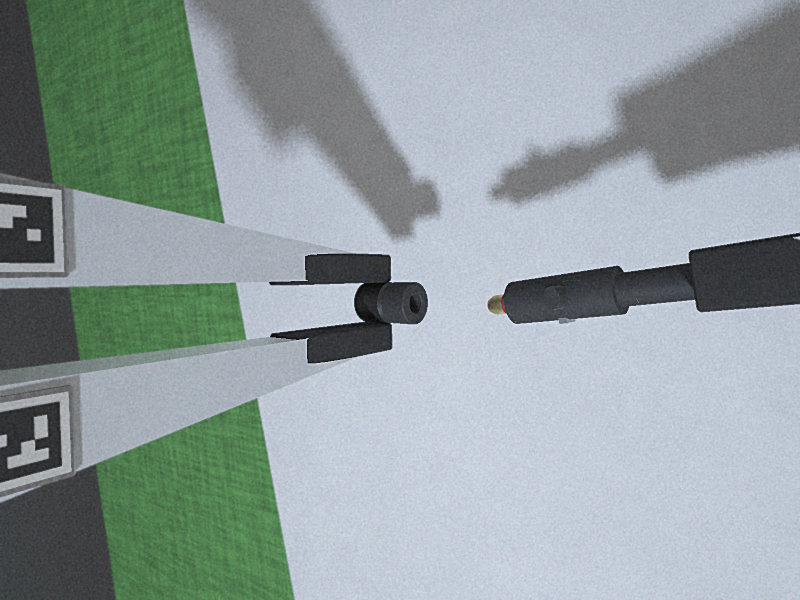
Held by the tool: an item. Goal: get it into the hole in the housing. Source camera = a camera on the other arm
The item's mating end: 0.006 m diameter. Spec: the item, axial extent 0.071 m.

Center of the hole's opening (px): (416, 303)
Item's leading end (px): (491, 305)
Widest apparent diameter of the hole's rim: 20 px
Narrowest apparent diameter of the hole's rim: 12 px
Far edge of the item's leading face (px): (494, 305)
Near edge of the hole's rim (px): (409, 303)
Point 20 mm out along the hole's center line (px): (467, 304)
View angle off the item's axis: 58°
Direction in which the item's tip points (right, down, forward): [-0.73, 0.13, 0.67]
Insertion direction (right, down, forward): [-0.77, 0.00, 0.64]
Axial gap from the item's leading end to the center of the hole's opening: 26 mm
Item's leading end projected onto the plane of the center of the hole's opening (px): (424, 303)
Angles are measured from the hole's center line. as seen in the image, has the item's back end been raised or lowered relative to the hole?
it's been raised.
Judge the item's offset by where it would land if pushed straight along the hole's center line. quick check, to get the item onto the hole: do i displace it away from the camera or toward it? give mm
toward the camera, 5 mm
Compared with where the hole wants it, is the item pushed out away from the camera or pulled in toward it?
Pushed out
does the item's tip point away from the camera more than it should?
yes
